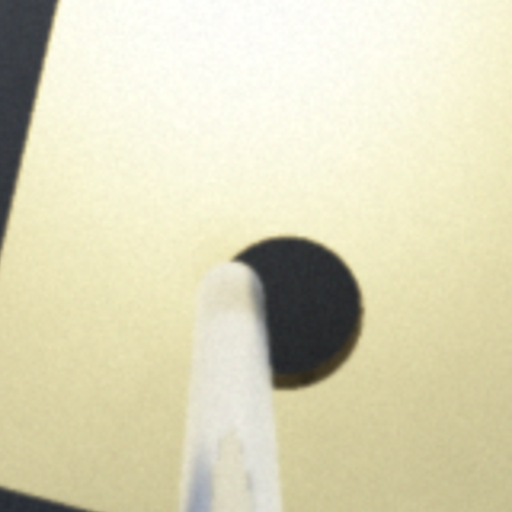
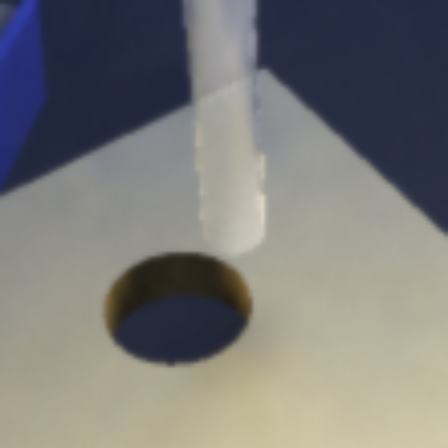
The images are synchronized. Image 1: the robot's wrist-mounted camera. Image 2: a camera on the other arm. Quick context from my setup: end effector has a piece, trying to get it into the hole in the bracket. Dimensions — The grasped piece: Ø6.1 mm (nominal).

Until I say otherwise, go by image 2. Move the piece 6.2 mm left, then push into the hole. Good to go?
Yes. It's already straight, so go ahead.
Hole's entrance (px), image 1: (286, 314)
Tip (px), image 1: (230, 295)
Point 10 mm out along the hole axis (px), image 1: (288, 335)
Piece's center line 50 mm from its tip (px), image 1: (230, 434)
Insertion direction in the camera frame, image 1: [0.01, -0.38, 0.92]
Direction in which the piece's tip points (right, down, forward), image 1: [0.00, -0.38, 0.92]
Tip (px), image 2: (234, 230)
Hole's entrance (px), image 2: (177, 307)
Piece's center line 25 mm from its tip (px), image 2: (221, 41)
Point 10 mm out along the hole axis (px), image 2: (171, 240)
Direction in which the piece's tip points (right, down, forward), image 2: [-0.02, 0.72, 0.69]
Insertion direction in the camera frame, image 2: [-0.02, 0.72, 0.69]
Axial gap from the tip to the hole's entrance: 9.0 mm
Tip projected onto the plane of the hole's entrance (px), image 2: (238, 290)
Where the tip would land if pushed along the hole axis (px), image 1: (230, 278)
